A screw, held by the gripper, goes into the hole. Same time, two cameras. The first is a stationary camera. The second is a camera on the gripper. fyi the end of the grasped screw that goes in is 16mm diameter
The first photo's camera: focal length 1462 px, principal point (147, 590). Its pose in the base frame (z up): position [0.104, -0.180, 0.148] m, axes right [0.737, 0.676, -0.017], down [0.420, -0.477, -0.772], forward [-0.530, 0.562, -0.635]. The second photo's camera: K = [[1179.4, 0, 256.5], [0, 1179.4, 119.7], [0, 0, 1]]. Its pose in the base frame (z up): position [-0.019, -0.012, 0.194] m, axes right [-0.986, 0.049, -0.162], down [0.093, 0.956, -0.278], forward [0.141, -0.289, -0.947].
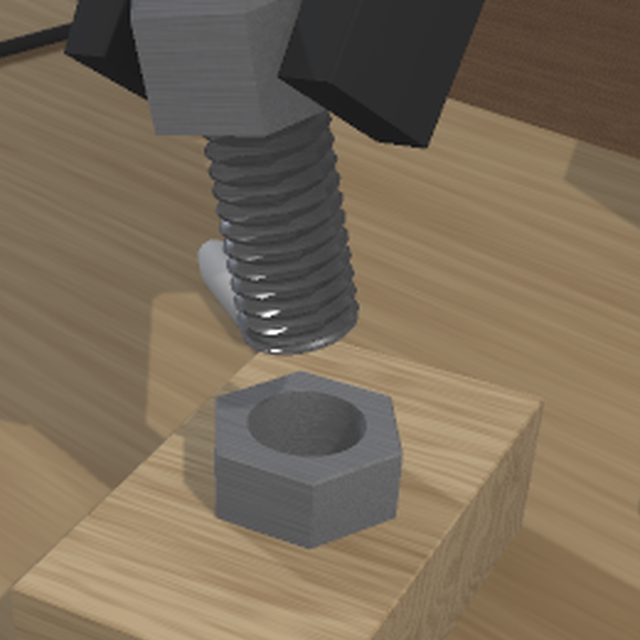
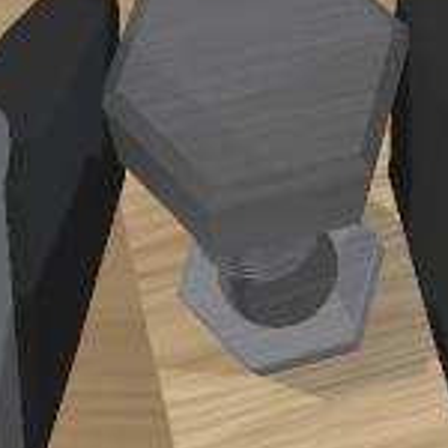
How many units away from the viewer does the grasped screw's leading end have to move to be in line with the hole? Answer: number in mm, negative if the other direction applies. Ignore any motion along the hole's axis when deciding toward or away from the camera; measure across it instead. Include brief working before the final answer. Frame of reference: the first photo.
The first photo: tip at (300, 326), hole at (306, 423)
The second photo: tip at (256, 223), hole at (277, 266)
Let g be the gap along the axis, d the offset away from the first photo's camera, and s the offset to the right in the first photo
s ≈ -1.6 mm
In the first photo it looks 12.5 mm out along the axis: 0.84 g + 0.54 d = 12.5
In the second photo it looks 5.6 mm out along the axis: 0.22 g - 0.98 d + 0.05 s = 5.6
Solving: g = 16.3 mm, d = -2.1 mm
Answer: +2.1

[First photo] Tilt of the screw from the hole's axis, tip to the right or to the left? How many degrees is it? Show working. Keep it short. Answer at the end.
Tip at (300, 326)
30 mm back along its center line: (262, 104)
If it were straight, that would be at (312, 101)
The difference has a component of 50.6 px to the left
At about 8.47 px/mm, that's 50.6 / 8.47 = 6.0 mm
Its rear end leans asin(6.0 / 30) = 12° that way, so its tip points to the right
Answer: right, 12°

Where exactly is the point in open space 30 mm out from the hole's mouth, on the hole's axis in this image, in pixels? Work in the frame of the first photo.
(319, 222)

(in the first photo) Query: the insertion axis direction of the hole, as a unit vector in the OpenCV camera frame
[0.02, 0.77, 0.64]

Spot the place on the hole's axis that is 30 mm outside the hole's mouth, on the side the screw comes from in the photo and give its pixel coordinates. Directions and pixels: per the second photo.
(238, 223)

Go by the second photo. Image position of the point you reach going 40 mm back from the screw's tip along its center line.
(256, 88)

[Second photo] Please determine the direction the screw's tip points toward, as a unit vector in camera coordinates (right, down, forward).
[0.00, 0.39, 0.92]

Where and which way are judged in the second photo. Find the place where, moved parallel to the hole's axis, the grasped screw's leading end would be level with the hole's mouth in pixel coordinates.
(276, 246)

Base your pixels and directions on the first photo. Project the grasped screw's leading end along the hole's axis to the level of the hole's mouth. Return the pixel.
(294, 431)
